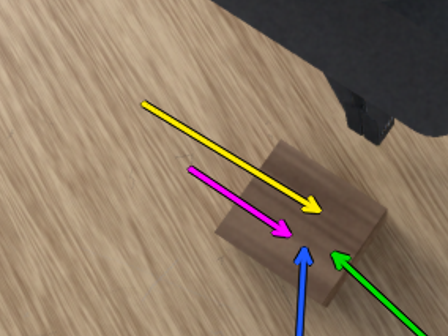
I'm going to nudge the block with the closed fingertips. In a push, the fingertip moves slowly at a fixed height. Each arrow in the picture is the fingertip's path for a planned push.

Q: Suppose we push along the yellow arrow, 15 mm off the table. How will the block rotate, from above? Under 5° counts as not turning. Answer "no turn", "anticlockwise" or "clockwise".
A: clockwise
